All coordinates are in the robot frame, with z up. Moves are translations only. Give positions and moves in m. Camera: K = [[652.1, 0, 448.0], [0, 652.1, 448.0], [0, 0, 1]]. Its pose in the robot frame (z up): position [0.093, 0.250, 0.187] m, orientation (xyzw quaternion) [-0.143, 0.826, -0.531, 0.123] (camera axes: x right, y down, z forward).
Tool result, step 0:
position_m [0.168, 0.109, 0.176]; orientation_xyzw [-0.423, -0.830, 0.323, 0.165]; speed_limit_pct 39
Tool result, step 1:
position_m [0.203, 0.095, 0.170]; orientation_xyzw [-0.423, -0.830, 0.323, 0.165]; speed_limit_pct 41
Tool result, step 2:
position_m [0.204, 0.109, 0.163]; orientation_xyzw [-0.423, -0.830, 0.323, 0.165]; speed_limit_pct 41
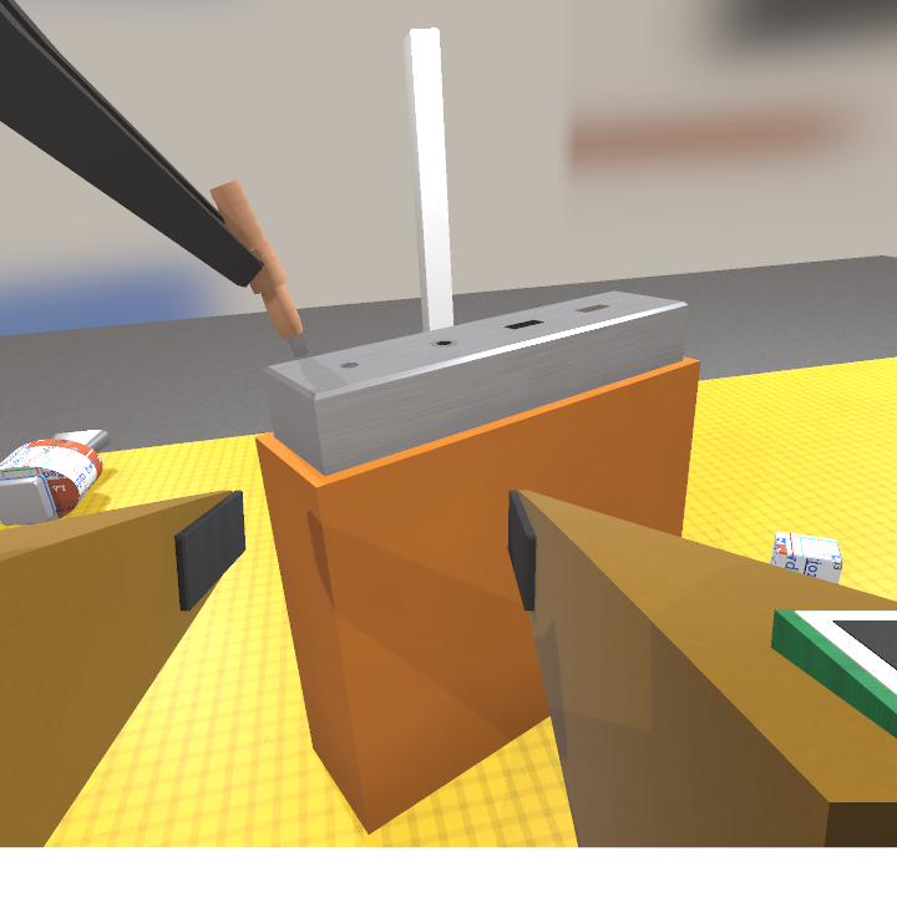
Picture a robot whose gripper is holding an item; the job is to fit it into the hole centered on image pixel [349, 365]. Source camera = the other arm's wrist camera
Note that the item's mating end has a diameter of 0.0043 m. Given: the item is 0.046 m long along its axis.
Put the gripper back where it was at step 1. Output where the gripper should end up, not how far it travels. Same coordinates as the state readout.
[0.203, 0.095, 0.170]
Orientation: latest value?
[-0.423, -0.830, 0.323, 0.165]
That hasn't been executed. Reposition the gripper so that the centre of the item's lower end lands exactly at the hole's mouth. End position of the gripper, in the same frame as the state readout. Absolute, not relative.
[0.187, 0.113, 0.162]
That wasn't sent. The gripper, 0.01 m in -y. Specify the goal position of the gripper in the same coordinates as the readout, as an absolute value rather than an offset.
[0.204, 0.099, 0.163]
